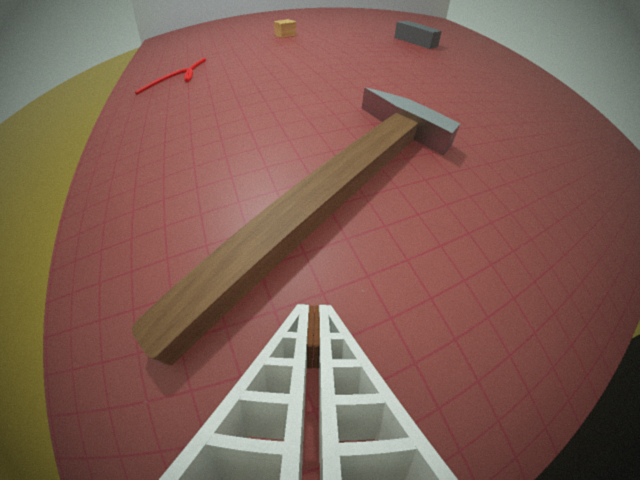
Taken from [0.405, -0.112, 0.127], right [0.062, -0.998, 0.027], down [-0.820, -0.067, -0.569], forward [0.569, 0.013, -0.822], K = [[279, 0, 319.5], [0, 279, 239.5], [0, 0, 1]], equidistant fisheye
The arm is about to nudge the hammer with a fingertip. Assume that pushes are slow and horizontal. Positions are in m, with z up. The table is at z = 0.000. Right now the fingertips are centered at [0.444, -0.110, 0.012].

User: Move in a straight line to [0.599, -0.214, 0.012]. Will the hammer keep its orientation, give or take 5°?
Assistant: No

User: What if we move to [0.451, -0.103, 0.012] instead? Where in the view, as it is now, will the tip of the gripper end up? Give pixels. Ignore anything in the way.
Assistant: [299, 302]

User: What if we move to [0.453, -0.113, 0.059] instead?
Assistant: [329, 239]

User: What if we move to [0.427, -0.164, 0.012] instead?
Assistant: [435, 357]

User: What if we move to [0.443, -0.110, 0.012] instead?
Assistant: [313, 319]
